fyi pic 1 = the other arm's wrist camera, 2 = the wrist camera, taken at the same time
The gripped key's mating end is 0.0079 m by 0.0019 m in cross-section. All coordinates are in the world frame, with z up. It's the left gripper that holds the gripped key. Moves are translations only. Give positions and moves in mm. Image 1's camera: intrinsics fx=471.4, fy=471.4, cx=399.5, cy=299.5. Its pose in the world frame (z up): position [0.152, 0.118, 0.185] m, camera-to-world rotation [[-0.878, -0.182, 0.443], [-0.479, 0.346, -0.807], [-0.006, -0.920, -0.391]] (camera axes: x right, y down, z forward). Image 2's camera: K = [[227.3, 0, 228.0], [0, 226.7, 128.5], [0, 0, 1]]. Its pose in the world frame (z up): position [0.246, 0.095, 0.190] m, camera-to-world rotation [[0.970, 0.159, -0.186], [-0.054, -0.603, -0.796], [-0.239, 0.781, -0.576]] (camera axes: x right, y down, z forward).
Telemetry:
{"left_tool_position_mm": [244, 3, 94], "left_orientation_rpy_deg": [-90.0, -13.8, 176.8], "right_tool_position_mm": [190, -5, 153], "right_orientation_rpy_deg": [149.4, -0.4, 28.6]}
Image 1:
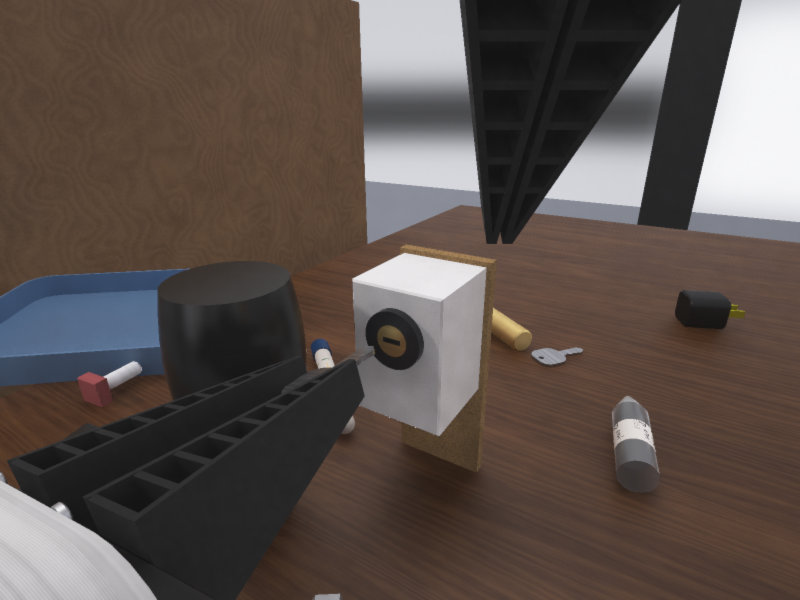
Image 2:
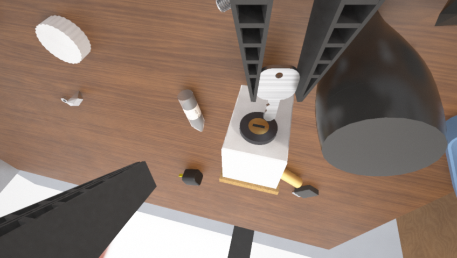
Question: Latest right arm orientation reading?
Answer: [149.4, -0.4, 28.6]

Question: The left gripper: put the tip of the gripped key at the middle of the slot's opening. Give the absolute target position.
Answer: [238, -3, 96]

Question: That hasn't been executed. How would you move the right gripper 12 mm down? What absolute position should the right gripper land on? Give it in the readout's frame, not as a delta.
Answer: [190, -5, 141]
